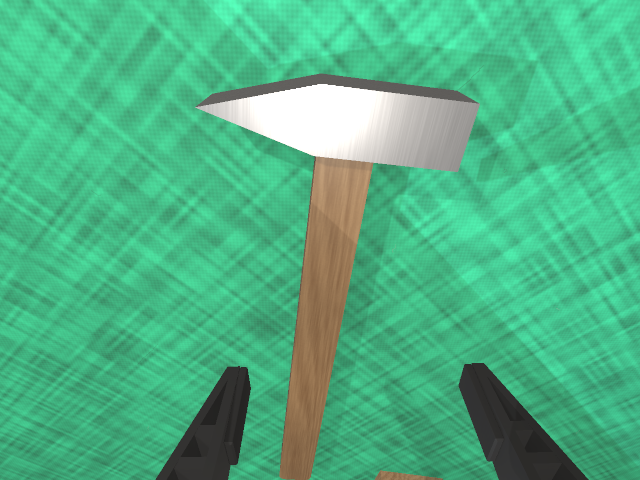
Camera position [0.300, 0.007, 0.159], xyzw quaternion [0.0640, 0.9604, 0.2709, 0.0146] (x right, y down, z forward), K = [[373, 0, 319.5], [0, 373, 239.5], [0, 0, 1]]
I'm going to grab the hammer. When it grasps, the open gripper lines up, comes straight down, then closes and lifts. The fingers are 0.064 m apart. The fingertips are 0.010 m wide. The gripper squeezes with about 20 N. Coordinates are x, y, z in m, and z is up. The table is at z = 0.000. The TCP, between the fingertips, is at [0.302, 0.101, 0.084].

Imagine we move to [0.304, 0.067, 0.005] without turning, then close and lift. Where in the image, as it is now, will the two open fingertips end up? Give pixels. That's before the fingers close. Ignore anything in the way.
[253, 175] and [400, 173]

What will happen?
It's held firmly, and lifts cleanly.
